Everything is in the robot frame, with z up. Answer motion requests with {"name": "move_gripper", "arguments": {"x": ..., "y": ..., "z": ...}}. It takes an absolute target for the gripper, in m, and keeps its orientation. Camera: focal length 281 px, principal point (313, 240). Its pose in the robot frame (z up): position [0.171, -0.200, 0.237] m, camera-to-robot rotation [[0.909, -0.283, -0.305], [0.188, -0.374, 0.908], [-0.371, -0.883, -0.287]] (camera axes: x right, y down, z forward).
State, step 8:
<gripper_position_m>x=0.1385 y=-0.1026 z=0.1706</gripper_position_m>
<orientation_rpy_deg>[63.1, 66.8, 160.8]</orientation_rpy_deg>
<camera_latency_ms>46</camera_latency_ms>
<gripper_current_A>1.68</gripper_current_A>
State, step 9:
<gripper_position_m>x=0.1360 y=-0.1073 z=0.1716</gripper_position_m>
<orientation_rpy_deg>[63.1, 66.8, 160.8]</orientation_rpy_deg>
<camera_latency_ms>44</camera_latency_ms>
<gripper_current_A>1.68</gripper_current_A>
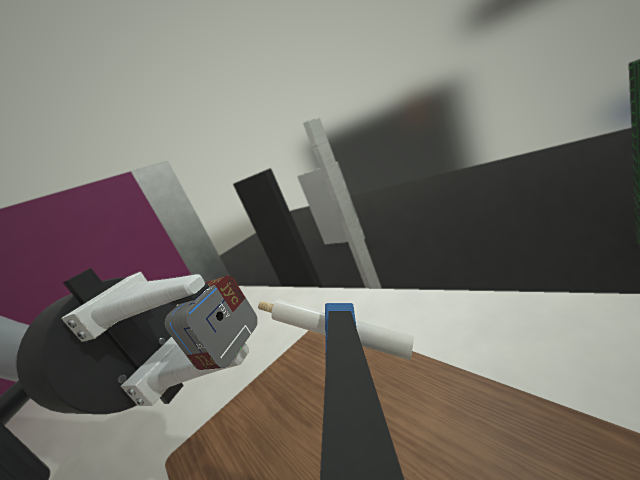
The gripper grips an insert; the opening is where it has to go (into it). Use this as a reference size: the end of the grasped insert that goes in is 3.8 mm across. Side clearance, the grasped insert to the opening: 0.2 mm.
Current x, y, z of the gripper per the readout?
x=0.1360 y=-0.1073 z=0.1716
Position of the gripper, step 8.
x=0.1385 y=-0.1026 z=0.1706
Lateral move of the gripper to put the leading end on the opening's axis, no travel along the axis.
{"name": "move_gripper", "arguments": {"x": 0.1362, "y": -0.1068, "z": 0.1703}}
